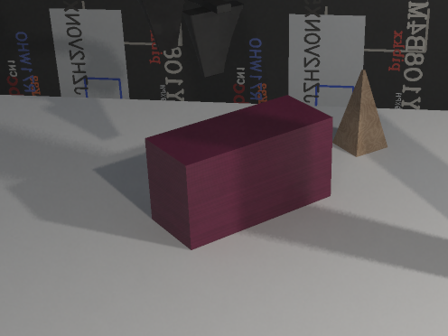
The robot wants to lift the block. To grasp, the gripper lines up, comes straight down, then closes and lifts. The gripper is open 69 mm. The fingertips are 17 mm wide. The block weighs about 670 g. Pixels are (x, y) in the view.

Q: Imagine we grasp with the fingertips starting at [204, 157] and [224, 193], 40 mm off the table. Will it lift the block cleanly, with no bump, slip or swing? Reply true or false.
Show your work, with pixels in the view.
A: Way in: a finger hits the block at [214, 153].
Answer: false
